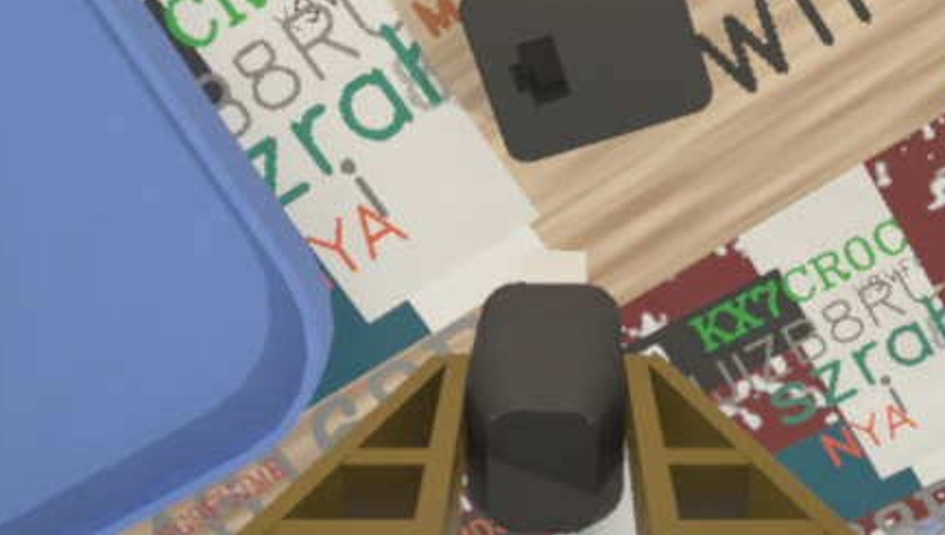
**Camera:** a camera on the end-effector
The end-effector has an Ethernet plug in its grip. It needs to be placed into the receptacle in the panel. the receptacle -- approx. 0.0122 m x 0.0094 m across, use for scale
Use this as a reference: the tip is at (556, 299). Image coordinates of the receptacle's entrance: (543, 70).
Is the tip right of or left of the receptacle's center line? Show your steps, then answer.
Tip at (556, 299), receptacle at (543, 70)
Gap along the axis ≈ 85.5 mm
Pushed straight in, it lands at (573, 93)
Its miss has a component of 30.6 px right
Scale that way ≈ 5.45 px/mm
Offset = 30.6 / 5.45 = 5.6 mm
=> right
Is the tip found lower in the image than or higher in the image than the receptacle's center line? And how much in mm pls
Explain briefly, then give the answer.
Tip at (556, 299), receptacle at (543, 70)
Gap along the axis ≈ 85.5 mm
Pushed straight in, it lands at (573, 93)
Its miss has a component of 22.6 px down in the image
Scale that way ≈ 5.28 px/mm
Offset = 22.6 / 5.28 = 4.3 mm
=> lower, 4.3 mm
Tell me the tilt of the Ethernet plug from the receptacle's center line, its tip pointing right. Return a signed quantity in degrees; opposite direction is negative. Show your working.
Tip at (556, 299)
30 mm back along its center line: (544, 443)
If it were straight, that would be at (542, 457)
The difference has a component of 1.9 px right
At about 11.91 px/mm, that's 1.9 / 11.91 = 0.2 mm
Its rear end leans asin(0.2 / 30) = 0° that way
=> 0
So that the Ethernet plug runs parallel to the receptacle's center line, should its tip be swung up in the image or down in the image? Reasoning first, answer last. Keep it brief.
Tip at (556, 299)
30 mm back along its center line: (544, 443)
If it were straight, that would be at (542, 457)
The difference has a component of 14.6 px up in the image
At about 10.67 px/mm, that's 14.6 / 10.67 = 1.4 mm
Its rear end leans asin(1.4 / 30) = 3° that way, so its tip points down in the image
=> up
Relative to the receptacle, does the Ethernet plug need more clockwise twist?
No.
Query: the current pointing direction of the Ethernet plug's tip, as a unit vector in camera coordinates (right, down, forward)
[0.04, -0.18, 0.98]
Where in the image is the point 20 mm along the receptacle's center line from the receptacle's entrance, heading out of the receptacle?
(537, 100)
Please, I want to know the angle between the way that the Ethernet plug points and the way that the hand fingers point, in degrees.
4°
